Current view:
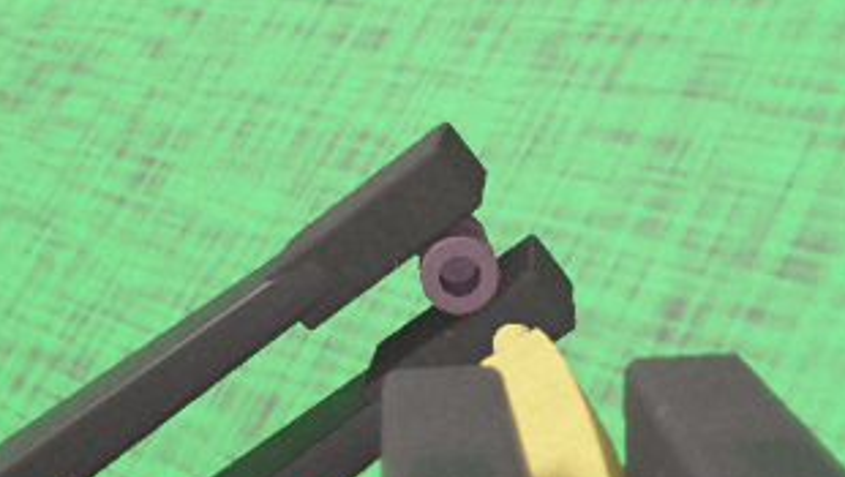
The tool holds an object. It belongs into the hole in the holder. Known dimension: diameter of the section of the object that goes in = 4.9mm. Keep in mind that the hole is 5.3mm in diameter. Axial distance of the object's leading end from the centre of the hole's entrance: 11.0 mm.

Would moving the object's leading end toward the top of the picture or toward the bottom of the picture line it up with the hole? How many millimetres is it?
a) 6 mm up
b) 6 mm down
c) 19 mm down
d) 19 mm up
a

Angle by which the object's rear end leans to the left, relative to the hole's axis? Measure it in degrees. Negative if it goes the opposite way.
0.0
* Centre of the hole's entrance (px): (460, 276)
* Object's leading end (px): (513, 343)
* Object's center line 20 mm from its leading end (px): (531, 393)
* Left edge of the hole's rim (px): (438, 276)
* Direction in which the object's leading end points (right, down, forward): [0.01, -0.25, 0.97]
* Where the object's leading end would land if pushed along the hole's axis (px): (506, 320)
